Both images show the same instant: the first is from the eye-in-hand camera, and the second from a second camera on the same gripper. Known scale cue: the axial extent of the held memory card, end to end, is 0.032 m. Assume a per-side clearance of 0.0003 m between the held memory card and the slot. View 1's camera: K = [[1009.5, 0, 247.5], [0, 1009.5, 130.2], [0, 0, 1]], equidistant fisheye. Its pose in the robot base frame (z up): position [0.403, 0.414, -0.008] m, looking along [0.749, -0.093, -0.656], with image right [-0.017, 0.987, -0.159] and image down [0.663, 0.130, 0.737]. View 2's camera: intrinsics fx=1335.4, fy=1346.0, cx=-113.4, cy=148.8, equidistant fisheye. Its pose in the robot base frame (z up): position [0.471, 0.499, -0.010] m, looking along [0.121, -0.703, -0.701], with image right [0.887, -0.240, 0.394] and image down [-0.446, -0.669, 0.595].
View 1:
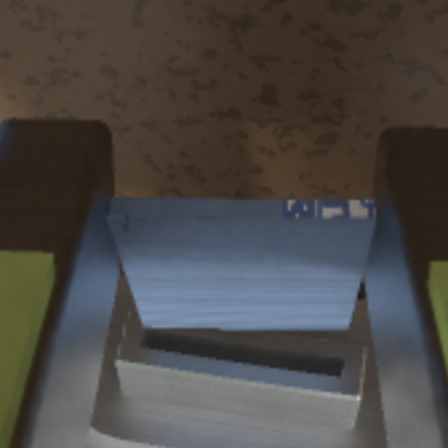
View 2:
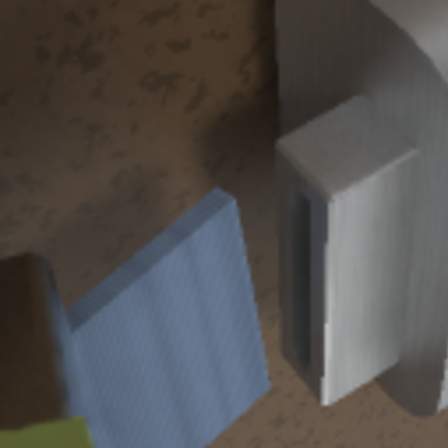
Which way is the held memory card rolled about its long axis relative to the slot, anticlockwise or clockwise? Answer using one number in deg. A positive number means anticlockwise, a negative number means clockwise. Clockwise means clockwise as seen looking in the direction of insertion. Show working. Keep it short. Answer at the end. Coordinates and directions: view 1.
Across its leading end, its midline runs from (144, 319) to (347, 321)
Matched to the slot, that would run from (146, 305) to (346, 335)
So it's rolled about 8° anticlockwise
So: 8
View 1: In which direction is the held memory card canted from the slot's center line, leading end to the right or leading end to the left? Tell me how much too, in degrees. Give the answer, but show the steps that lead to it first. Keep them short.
Leading end at (245, 321)
30 mm back along its center line: (241, 217)
If it were straight, that would be at (250, 157)
The difference has a component of 7.2 px to the left
At about 10.85 px/mm, that's 7.2 / 10.85 = 0.7 mm
Its back end leans asin(0.7 / 30) = 1° that way, so its leading end points to the right
So: 1 degree right
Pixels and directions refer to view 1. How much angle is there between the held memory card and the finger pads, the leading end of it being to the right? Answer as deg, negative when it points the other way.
1
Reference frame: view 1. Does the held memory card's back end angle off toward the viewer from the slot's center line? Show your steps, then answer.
If it were straight, the held memory card would be seen about 31° from end-on
It's seen about 18° from end-on
Its back end leans 31 - 18 = 13° toward the viewer, so its leading end points away from the viewer
So: yes
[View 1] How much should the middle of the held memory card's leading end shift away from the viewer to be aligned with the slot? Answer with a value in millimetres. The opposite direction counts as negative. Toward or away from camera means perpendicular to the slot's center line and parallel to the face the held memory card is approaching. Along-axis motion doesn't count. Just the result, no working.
-2.1
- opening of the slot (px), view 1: (241, 353)
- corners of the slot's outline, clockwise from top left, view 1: (144, 328), (344, 358), (342, 377), (139, 347)
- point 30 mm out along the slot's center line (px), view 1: (245, 202)
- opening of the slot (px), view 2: (301, 286)
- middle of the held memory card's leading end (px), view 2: (247, 293)
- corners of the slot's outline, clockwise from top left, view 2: (291, 182), (310, 202), (309, 375), (293, 356)
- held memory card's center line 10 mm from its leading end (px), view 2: (163, 366)
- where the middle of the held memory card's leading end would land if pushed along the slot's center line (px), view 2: (287, 269)
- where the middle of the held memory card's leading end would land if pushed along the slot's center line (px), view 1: (245, 338)
